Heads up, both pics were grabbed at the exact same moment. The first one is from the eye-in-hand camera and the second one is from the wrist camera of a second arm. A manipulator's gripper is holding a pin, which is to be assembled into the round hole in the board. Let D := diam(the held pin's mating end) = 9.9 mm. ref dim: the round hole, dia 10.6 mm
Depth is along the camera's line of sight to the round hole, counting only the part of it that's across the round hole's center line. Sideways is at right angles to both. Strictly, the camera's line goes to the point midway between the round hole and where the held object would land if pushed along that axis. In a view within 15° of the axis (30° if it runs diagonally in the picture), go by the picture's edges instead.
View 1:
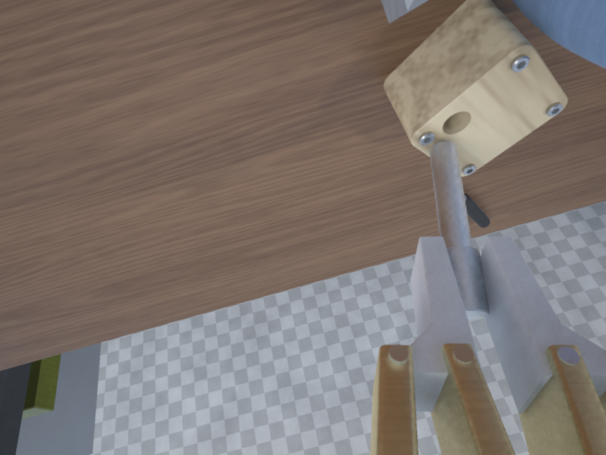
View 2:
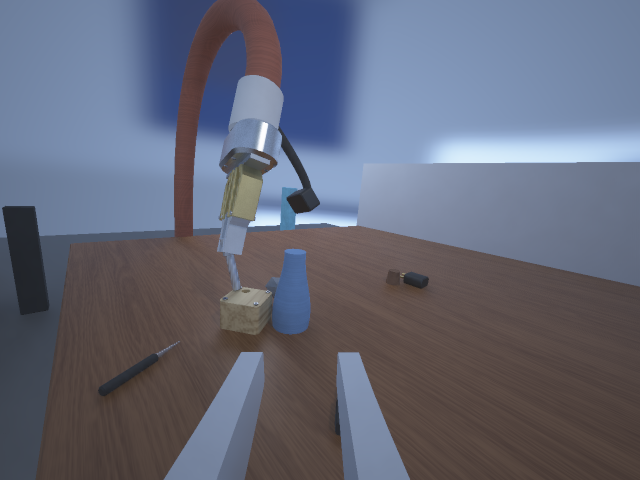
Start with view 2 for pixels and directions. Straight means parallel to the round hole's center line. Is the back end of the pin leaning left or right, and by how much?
Left, 13°
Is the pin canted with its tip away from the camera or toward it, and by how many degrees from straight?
Tip toward the camera, 10°
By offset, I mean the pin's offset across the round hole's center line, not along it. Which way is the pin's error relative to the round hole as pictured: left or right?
Left
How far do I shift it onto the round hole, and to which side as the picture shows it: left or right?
10.1 mm to the right
